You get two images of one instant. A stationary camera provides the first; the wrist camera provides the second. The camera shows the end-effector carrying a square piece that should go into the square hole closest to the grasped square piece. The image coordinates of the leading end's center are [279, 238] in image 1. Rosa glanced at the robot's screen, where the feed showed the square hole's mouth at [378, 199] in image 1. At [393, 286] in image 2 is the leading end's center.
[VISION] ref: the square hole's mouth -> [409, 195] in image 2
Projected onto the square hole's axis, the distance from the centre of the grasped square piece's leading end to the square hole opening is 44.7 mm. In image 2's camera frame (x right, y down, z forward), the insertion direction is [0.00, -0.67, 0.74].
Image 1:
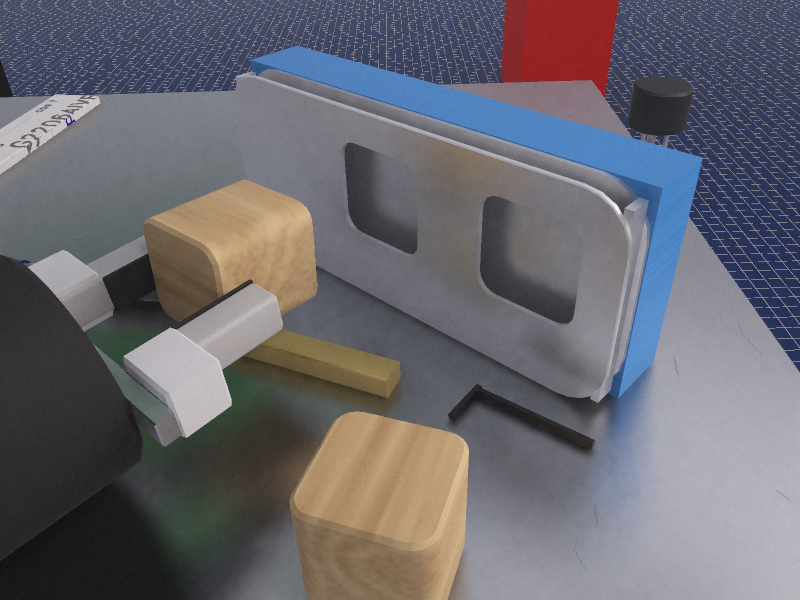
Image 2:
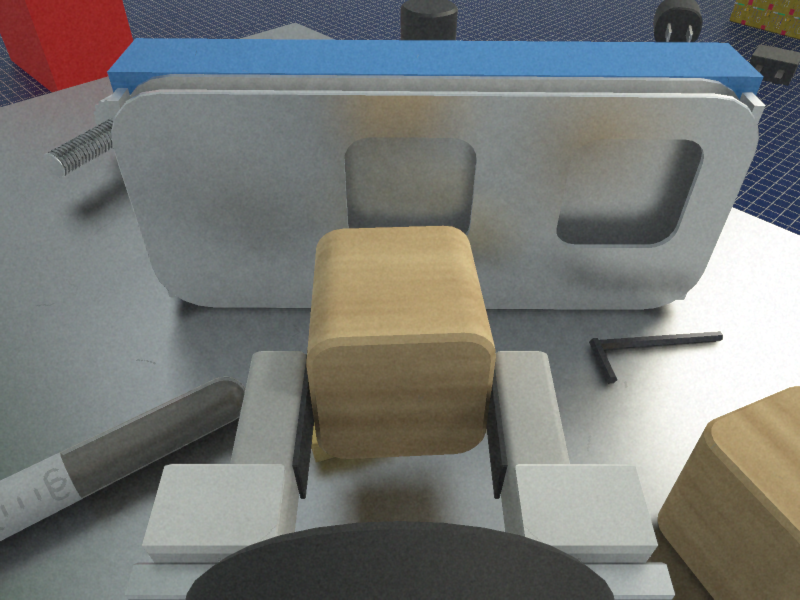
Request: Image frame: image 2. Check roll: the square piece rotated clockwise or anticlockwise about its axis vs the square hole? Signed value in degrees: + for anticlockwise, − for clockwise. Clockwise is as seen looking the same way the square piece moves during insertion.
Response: 0

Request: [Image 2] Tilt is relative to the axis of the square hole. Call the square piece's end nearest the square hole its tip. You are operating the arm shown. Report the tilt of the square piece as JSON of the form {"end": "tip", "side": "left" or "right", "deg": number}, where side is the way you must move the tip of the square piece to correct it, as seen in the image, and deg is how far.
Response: {"end": "tip", "side": "right", "deg": 3}

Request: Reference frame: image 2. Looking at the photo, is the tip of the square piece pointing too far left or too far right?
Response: It's pointing too far left.

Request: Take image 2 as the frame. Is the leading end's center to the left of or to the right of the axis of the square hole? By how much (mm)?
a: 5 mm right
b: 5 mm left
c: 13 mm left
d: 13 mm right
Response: b

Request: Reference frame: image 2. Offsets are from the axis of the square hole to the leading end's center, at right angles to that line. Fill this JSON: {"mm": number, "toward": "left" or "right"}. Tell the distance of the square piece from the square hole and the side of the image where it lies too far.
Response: {"mm": 5, "toward": "left"}

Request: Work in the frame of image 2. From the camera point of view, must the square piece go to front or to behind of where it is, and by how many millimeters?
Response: To behind, 2 mm

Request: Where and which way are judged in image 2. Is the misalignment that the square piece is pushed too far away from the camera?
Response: No

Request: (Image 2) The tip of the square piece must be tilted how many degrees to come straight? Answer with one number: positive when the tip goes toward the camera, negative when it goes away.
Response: +2°

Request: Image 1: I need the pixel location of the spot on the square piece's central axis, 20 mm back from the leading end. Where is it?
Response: [233, 260]

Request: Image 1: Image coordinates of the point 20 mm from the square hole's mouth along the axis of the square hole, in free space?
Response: [340, 219]

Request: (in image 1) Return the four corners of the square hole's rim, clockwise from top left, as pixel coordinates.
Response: [339, 137], [416, 166], [417, 261], [346, 228]

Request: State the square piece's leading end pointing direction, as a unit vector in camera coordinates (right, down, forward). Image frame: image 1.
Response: [0.64, -0.43, 0.64]

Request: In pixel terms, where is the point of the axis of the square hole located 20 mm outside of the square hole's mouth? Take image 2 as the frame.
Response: [410, 234]

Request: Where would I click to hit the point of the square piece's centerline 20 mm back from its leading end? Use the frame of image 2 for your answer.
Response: [397, 339]

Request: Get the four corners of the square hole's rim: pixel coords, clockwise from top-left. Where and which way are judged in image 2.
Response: [342, 137], [479, 138], [468, 247], [348, 246]

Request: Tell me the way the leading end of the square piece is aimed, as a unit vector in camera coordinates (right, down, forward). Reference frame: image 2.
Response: [-0.05, -0.64, 0.77]

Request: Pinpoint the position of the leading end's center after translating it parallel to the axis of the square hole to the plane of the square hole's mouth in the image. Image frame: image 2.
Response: [394, 191]

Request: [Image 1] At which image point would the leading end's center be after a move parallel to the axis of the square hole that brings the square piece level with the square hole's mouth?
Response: [369, 192]

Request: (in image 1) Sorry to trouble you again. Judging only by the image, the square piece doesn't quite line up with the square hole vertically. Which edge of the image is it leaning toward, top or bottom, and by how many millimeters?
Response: Top, 4 mm

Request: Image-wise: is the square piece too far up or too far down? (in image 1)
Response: Too far up
